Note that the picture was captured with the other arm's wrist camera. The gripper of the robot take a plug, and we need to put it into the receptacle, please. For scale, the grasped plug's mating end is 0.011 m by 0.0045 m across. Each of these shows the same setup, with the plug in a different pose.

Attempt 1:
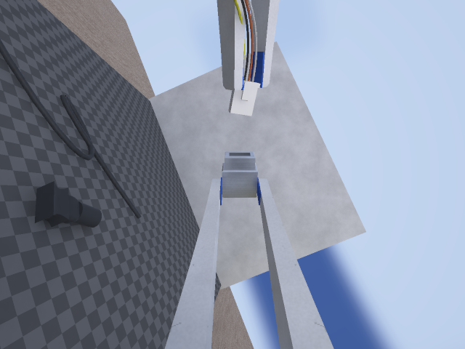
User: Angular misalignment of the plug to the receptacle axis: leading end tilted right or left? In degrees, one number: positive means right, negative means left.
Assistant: -10.7
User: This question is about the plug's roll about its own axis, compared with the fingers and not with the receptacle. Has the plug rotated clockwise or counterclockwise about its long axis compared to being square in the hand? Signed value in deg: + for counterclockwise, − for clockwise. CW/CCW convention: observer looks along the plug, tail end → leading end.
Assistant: -27.9
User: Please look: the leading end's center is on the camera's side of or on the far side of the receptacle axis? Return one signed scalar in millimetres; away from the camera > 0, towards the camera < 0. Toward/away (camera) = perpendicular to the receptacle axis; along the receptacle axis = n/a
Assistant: -4.6
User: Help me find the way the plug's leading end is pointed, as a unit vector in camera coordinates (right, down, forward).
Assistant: [-0.19, 0.90, 0.40]
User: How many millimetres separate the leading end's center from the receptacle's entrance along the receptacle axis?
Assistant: 22.6 mm

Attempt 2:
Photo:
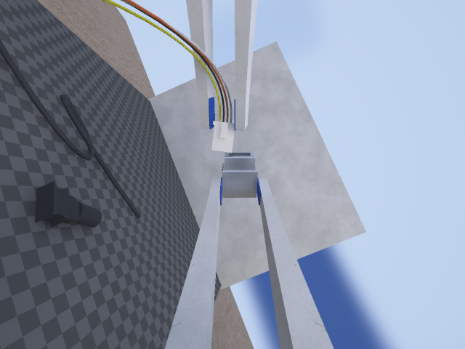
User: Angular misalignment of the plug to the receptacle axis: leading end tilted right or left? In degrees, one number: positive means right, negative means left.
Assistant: -7.0
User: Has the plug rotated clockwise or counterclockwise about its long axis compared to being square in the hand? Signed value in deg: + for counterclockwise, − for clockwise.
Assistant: 13.9
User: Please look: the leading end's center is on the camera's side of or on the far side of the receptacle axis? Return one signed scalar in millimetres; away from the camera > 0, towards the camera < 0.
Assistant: -0.3
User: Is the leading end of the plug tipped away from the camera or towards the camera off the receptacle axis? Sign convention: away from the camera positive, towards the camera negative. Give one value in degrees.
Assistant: -12.7
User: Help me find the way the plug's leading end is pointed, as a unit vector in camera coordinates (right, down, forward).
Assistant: [-0.12, 0.97, 0.19]
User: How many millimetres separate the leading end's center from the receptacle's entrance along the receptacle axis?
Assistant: 1.7 mm
